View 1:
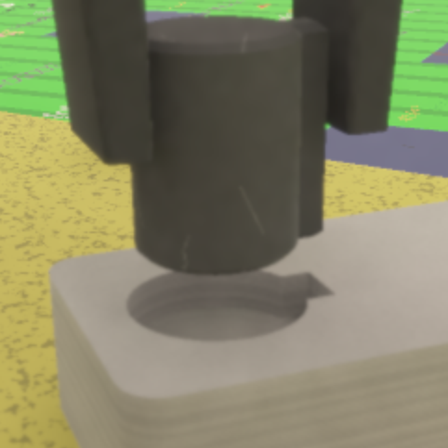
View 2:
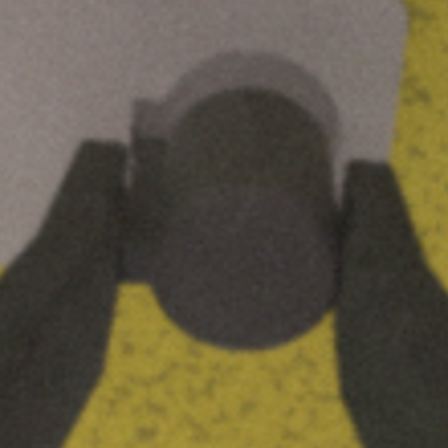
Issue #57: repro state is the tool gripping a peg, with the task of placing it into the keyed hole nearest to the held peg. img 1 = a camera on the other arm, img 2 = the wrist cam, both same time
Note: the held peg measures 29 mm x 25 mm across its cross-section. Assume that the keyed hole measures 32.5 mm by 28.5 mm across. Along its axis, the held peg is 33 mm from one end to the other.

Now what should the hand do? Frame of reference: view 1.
It's lined up and straight, so push it straight in.

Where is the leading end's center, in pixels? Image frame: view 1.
(216, 246)

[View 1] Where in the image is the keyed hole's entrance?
(216, 300)

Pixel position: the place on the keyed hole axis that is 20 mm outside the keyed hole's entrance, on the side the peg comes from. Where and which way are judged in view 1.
(214, 178)

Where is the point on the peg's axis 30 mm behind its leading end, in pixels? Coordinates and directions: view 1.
(212, 49)

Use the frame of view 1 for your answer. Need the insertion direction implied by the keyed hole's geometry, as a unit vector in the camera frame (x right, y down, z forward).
[0.02, 0.91, 0.41]

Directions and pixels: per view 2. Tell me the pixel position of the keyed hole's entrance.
(248, 135)

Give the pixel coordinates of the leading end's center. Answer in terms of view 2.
(248, 161)

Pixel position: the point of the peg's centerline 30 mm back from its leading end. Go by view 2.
(245, 264)

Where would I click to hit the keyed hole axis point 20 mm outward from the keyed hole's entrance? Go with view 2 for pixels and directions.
(247, 195)

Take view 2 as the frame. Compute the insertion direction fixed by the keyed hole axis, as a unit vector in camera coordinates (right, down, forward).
[0.04, -0.52, 0.85]

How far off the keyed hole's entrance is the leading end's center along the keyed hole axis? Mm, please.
9 mm

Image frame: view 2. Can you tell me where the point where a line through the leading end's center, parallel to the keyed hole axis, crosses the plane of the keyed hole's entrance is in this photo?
(248, 135)

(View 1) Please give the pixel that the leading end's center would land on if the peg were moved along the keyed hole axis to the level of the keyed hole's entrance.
(216, 300)
